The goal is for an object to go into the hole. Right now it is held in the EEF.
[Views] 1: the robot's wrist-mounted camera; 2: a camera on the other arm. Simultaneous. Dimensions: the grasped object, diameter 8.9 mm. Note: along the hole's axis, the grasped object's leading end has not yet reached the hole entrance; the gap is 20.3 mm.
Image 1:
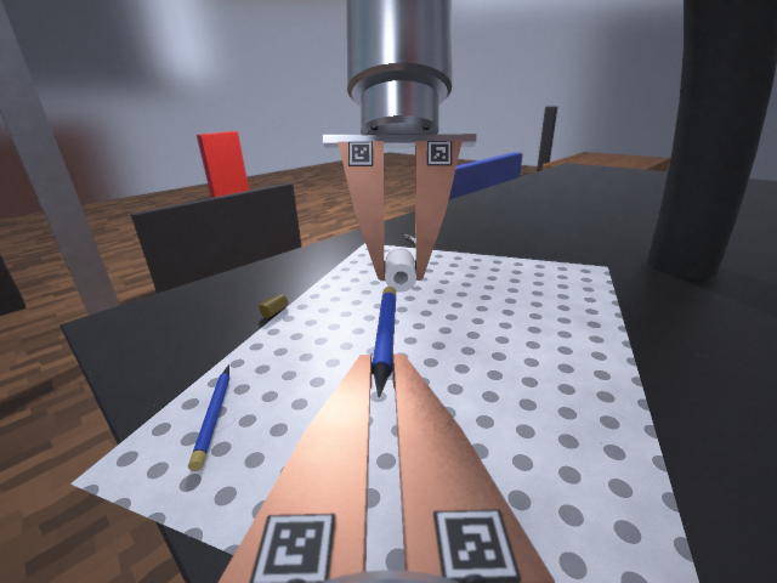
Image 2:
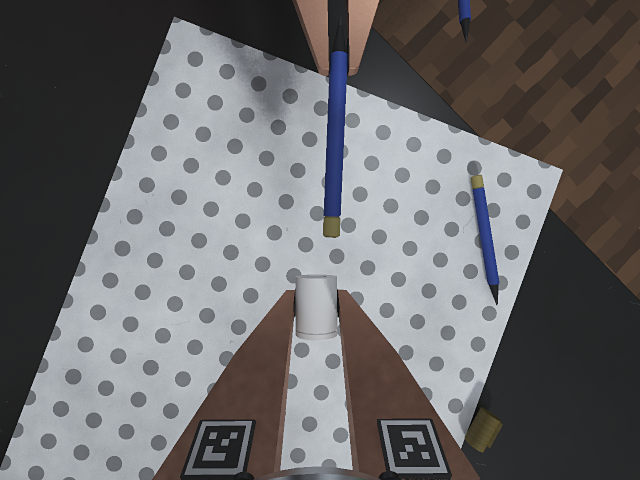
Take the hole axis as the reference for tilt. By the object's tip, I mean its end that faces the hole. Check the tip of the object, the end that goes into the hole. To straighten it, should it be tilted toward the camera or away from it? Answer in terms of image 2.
Toward the camera
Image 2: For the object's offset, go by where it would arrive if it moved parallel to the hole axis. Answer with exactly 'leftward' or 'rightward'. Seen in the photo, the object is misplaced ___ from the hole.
rightward
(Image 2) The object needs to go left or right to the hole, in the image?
Left
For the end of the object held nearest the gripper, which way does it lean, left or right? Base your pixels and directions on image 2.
right
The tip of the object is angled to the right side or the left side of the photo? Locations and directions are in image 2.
It is angled to the left side.
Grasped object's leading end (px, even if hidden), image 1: [389, 292]
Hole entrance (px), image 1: [400, 278]
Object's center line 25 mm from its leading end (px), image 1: [388, 308]
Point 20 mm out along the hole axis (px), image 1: [401, 291]
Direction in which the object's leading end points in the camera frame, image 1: [0.04, -0.37, 0.93]
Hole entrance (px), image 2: [316, 276]
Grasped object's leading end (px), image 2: [331, 237]
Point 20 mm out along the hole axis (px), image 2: [316, 237]
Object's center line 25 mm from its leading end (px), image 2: [333, 188]
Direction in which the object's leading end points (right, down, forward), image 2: [-0.04, 1.00, 0.09]
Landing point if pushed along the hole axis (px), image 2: [331, 276]
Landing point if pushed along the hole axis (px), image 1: [389, 278]
